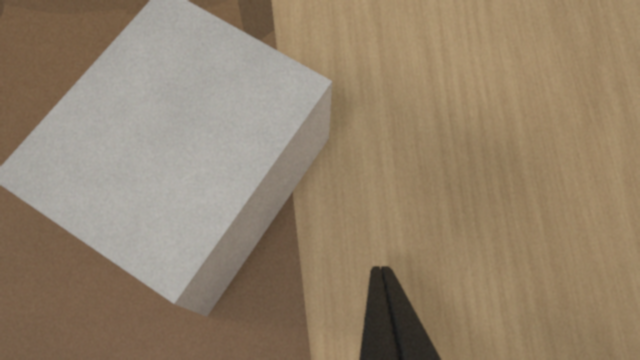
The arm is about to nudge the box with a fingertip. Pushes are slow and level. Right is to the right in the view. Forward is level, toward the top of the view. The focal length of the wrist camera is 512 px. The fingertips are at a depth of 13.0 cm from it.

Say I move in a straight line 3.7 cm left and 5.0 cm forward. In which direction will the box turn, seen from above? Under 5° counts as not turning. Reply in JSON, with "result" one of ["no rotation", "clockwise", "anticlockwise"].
{"result": "anticlockwise"}

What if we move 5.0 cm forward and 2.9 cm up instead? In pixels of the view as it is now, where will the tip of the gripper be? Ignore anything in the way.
(386, 36)

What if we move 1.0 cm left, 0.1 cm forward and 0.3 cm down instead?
(341, 267)

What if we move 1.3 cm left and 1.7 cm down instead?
(327, 280)
